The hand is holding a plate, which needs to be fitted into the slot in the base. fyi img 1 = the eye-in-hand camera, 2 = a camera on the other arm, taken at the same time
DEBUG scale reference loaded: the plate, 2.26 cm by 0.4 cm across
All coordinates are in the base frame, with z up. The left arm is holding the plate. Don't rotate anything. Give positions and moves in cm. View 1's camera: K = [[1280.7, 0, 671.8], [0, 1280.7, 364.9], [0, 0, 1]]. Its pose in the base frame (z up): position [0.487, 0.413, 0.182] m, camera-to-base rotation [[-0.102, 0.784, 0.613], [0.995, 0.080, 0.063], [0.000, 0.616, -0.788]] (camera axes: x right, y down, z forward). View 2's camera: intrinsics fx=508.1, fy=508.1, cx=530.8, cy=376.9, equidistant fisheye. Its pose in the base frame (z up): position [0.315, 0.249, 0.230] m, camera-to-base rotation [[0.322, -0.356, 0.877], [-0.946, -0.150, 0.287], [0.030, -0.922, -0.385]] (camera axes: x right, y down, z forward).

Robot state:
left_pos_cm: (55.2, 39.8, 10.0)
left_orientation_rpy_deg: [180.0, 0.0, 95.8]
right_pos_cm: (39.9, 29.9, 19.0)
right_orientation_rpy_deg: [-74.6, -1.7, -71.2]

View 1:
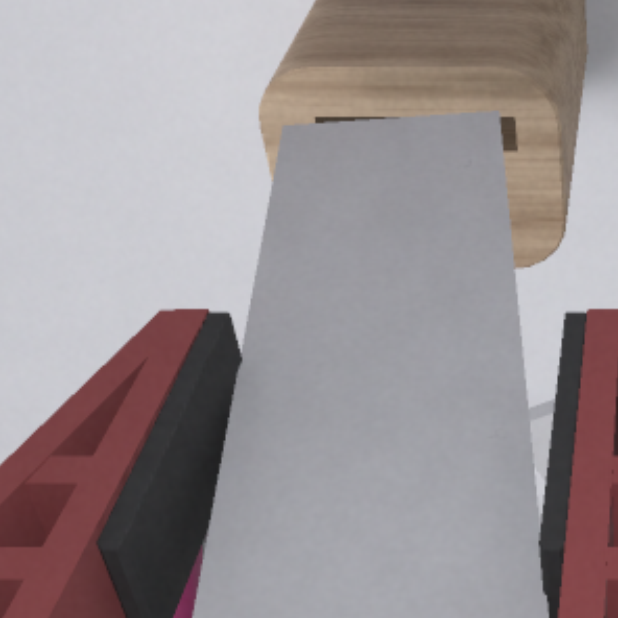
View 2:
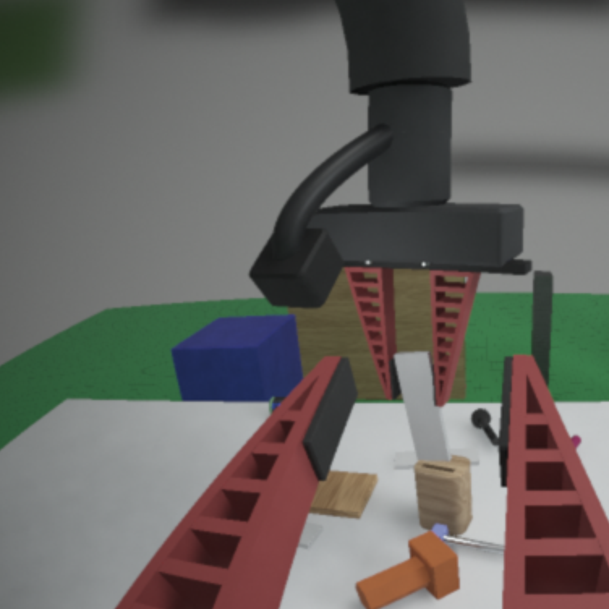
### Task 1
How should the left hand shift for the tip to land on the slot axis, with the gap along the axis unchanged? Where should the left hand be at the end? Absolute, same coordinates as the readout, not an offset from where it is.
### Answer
(55.7, 39.9, 10.0)
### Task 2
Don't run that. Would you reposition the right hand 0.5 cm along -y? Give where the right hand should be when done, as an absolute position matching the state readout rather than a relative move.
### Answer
(39.9, 29.4, 19.0)
